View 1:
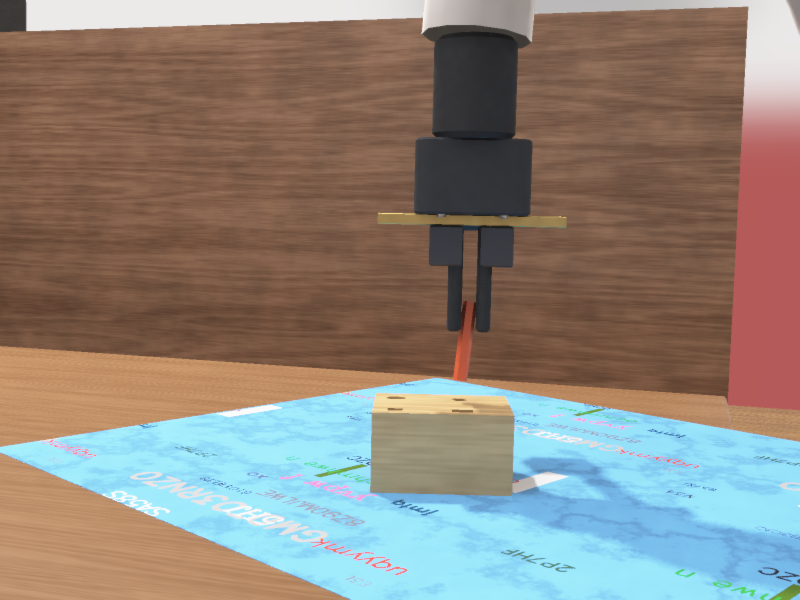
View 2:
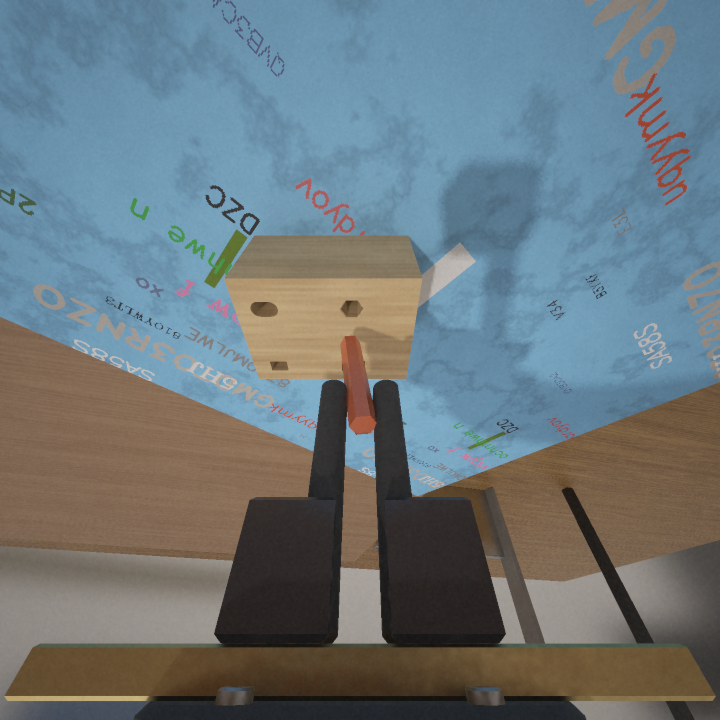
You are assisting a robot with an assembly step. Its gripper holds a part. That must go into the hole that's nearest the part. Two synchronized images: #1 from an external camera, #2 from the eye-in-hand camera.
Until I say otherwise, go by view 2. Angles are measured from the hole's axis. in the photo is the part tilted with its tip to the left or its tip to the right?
left
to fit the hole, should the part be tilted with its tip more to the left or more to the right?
right
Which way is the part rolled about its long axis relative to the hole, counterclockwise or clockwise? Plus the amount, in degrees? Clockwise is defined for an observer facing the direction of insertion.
0.0°
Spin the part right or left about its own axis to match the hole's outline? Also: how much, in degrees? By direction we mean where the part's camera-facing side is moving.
0.0°
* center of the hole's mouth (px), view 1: (459, 399)
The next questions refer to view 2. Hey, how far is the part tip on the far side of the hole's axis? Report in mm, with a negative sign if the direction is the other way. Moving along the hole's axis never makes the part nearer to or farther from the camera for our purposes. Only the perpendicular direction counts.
7.9
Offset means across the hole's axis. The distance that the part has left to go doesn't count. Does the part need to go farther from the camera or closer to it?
Closer to the camera, by 7.9 mm.
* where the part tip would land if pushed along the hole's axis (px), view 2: (350, 325)
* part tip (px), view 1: (459, 380)
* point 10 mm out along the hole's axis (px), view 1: (460, 382)
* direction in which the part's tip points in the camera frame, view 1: [-0.13, 0.99, -0.08]
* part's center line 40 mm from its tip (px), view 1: (469, 309)
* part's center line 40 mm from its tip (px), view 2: (361, 413)
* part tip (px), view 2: (350, 343)
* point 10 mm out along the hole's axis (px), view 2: (351, 324)
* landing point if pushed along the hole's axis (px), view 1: (459, 402)
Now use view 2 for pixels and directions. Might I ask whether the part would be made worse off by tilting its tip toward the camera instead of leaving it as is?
No
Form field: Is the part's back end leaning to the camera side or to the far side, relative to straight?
The back end leans 9.9° to the camera side.
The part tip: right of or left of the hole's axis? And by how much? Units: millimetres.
left, 0.2 mm
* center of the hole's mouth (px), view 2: (351, 309)
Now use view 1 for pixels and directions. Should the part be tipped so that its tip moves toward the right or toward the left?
Its tip should move toward the right.
